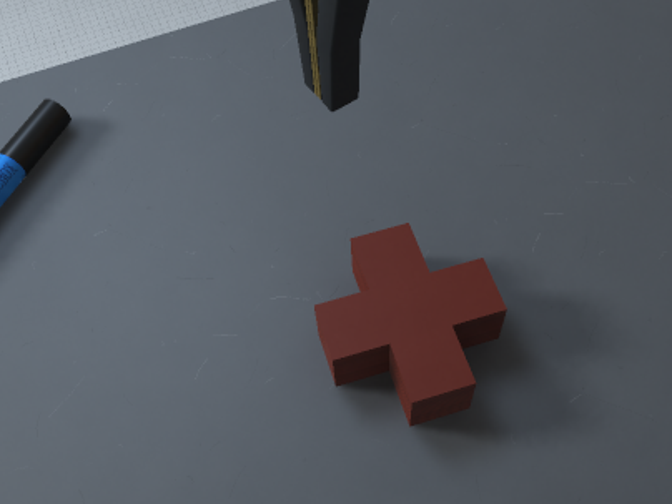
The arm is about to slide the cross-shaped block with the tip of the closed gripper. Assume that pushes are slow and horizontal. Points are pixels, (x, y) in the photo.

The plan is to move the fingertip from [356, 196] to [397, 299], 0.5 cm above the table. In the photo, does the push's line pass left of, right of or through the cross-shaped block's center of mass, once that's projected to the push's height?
Through it

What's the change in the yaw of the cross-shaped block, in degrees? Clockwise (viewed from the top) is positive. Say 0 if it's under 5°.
0
